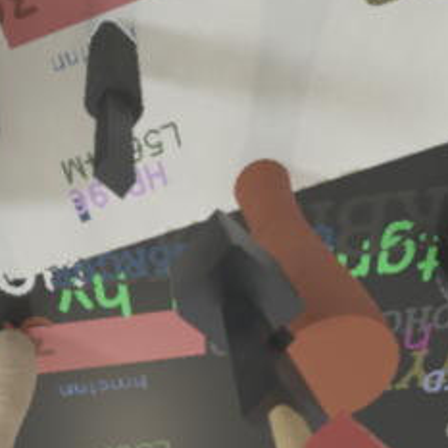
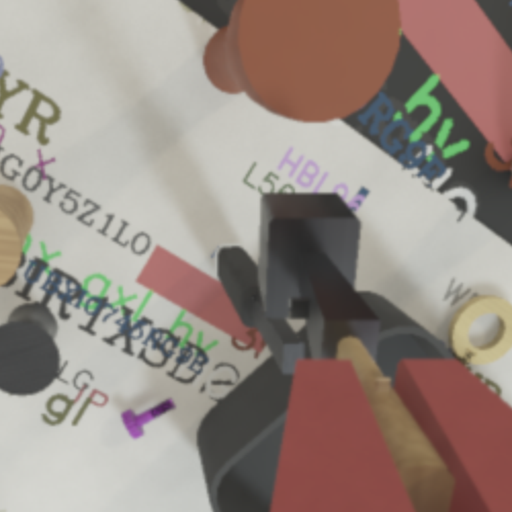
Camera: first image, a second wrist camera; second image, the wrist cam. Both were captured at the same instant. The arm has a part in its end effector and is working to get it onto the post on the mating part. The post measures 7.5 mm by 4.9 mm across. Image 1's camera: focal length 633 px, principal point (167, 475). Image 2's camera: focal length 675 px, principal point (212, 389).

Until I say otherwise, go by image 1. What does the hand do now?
Swing the part's rear end 2° left and 8° away from the camera, pivoting on its leading end. Shift the part 19.7 mm left and 21.3 mm toward the camera. Then slide it straight on.
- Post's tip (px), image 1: (114, 178)
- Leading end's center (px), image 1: (224, 267)
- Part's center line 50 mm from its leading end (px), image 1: (272, 384)
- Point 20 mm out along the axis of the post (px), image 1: (115, 224)
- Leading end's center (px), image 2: (298, 238)
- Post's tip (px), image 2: (293, 358)
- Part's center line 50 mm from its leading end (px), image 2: (336, 328)
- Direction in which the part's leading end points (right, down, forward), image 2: [0.00, -0.47, 0.88]
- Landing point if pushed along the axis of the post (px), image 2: (295, 235)
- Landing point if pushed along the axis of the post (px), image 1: (222, 260)
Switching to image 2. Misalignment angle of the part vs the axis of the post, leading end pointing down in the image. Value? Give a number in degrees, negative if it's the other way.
-4
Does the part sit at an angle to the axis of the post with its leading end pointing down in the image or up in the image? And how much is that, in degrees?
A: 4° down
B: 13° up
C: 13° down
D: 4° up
D
